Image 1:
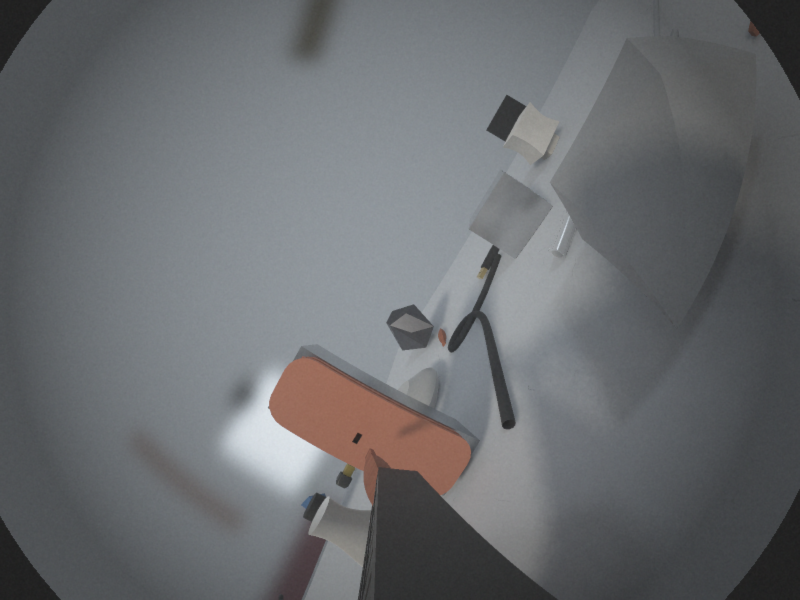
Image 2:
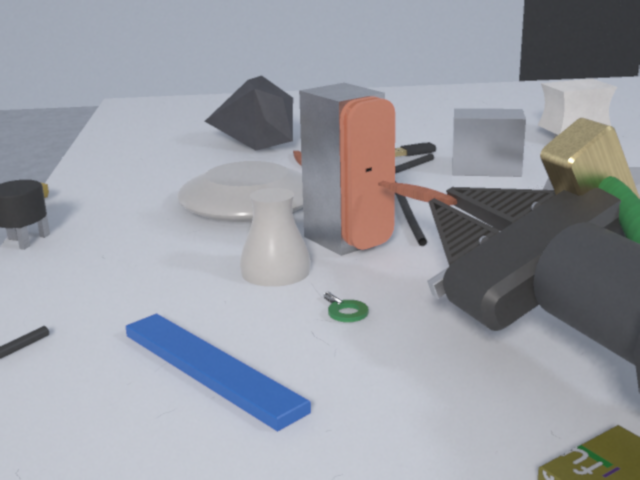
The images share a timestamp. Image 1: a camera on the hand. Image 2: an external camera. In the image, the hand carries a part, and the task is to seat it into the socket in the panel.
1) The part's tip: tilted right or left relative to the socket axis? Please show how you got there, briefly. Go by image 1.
Tip at (369, 453)
20 mm back along its center line: (374, 468)
If it were straight, that would be at (369, 476)
The difference has a component of 4.5 px right
At about 3.0 px/mm, that's 4.5 / 3.0 = 1.5 mm
Its rear end leans asin(1.5 / 20) = 4° that way, so its tip points left
=> Left
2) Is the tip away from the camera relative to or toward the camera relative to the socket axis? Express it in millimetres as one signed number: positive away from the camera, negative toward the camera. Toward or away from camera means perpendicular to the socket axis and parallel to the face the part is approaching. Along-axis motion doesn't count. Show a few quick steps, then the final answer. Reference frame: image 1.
Image 1: tip at (369, 453), socket at (357, 438)
Image 2: tip at (380, 183), socket at (368, 169)
Let g be the gap along the axis, d the offset away from image 1's camera, and s the offset to the right in image 1
s ≈ 5.3 mm
In image 1 it looks 5.9 mm out along the axis: 0.35 g + 0.93 d - 0.05 s = 5.9
In image 2 it looks 9.5 mm out along the axis: 0.67 g - 0.45 d + 0.59 s = 9.5
Solving: g = 11.1 mm, d = 2.4 mm
=> +2.4
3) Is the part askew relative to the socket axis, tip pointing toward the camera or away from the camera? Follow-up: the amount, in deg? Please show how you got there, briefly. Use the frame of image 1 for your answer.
Tip at (369, 453)
20 mm back along its center line: (374, 468)
If it were straight, that would be at (369, 476)
The difference has a component of 7.9 px toward the camera
At about 2.49 px/mm, that's 7.9 / 2.49 = 3.2 mm
Its rear end leans asin(3.2 / 20) = 9° that way, so its tip points away from the camera
=> Away, 9 degrees
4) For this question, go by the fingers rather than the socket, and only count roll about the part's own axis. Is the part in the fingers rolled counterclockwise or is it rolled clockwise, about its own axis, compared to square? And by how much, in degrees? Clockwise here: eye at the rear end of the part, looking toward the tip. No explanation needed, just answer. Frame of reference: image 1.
Clockwise, 20 degrees
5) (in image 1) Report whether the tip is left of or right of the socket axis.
Right
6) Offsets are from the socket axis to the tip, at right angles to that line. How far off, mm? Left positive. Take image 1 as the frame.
-5.3 mm
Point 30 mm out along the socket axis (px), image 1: (354, 467)
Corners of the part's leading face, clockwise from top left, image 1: (369, 447), (373, 449), (368, 459), (364, 457)
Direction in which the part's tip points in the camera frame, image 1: [-0.17, 0.30, 0.94]
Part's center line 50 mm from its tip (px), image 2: (447, 200)
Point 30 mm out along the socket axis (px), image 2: (400, 181)
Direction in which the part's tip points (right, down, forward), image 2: [-0.72, -0.24, 0.65]
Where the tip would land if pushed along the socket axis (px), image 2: (369, 178)
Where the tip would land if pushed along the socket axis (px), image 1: (369, 443)
